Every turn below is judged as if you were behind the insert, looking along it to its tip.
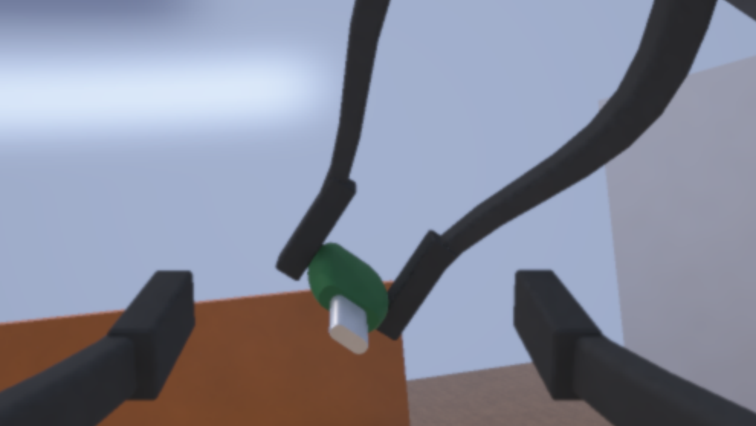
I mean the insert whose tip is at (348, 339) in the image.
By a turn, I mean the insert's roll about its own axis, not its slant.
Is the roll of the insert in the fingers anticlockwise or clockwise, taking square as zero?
anticlockwise
